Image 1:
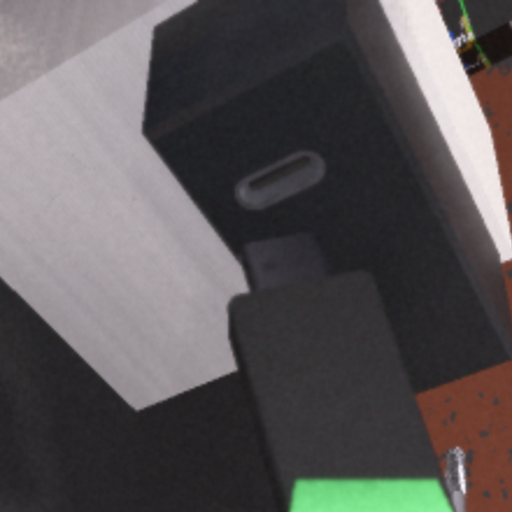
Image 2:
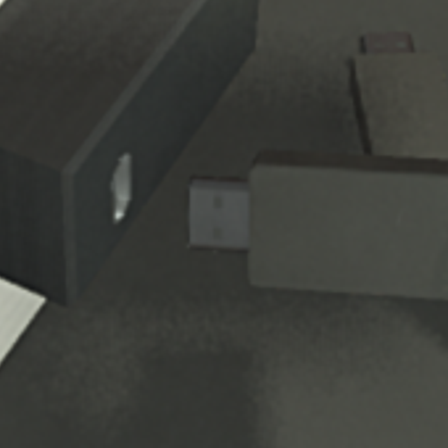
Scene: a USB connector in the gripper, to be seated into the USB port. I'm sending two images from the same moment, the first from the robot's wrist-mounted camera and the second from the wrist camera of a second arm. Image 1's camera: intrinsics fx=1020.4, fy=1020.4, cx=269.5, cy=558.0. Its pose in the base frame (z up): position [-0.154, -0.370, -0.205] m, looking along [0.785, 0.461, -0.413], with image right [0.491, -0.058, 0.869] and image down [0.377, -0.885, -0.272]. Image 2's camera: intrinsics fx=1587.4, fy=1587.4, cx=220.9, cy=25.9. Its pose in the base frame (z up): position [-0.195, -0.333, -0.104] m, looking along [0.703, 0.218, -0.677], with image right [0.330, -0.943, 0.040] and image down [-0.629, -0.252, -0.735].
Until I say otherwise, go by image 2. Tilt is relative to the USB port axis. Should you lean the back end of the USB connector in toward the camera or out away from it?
toward
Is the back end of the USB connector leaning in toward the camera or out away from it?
away
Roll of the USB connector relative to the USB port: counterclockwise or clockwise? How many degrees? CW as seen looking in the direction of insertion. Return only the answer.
29.6° clockwise
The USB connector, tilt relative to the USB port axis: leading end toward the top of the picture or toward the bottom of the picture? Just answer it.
Down
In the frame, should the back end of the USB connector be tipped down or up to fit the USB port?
down
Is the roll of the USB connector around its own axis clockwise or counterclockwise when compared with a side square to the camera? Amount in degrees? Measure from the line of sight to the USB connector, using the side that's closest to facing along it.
18.3° counterclockwise
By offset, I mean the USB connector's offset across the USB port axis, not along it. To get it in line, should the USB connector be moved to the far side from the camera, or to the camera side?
To the camera side, 1.2 mm.
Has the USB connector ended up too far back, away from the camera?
Yes
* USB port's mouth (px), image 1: (279, 180)
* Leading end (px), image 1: (278, 244)
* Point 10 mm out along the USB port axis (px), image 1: (279, 247)
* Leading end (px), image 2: (189, 212)
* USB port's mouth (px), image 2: (121, 189)
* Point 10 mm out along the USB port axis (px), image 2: (202, 221)
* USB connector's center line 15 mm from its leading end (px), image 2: (326, 221)
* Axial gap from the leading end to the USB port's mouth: 8.0 mm
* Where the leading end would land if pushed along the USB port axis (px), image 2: (126, 186)
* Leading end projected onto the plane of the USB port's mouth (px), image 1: (278, 191)
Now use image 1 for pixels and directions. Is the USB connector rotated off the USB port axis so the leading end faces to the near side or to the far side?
Near side
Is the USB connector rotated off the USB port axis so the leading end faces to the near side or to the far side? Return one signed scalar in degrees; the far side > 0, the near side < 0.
-11.9
